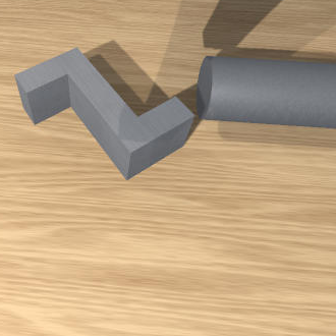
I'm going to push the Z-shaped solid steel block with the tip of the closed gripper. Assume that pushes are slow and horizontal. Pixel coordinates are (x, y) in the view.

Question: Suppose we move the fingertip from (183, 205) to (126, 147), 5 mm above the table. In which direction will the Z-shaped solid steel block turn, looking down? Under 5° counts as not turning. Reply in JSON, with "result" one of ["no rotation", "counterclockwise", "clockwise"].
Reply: {"result": "no rotation"}
